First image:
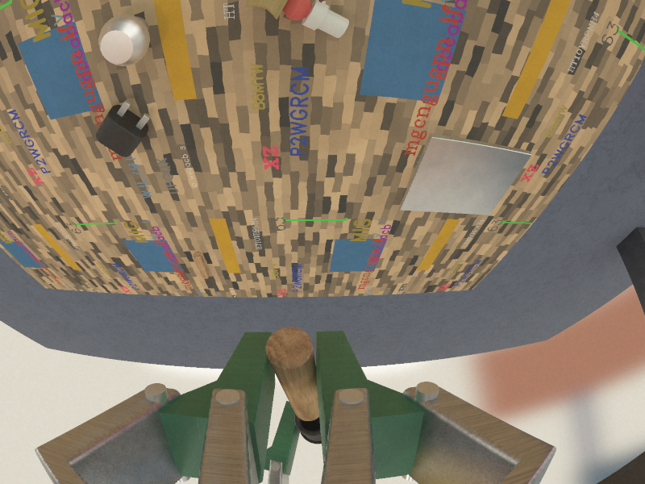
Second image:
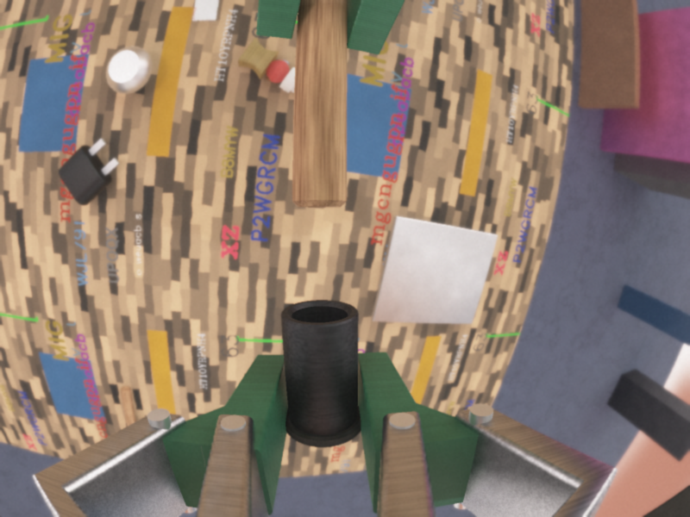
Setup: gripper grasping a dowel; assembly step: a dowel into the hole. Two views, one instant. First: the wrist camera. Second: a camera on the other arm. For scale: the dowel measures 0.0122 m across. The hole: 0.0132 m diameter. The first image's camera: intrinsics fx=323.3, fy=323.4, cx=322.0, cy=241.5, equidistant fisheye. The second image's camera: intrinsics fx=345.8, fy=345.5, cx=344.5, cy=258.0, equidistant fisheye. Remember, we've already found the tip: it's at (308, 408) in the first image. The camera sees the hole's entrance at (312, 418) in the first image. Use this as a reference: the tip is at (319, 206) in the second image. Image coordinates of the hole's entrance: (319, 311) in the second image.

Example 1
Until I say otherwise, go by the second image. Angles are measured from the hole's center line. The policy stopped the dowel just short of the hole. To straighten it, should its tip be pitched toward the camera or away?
Its tip should be pitched away from the camera.
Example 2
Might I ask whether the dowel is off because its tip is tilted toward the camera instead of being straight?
Yes
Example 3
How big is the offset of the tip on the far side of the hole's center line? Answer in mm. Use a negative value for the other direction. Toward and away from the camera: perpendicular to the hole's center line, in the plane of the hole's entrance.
0.6
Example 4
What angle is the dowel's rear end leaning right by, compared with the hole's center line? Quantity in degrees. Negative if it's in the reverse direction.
1
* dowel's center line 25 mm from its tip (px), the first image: (302, 391)
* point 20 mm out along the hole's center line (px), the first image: (308, 411)
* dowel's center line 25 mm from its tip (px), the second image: (320, 99)
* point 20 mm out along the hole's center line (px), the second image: (317, 225)
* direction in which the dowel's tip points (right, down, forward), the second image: [0.00, 0.99, 0.12]
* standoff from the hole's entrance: 24.2 mm
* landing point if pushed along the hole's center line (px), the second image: (321, 310)
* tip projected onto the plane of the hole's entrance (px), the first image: (313, 417)
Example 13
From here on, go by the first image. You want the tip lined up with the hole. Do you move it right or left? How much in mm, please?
left, 0.5 mm
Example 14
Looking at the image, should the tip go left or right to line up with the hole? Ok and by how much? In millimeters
left, 0.5 mm
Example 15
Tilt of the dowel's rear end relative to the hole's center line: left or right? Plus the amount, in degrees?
right, 1°
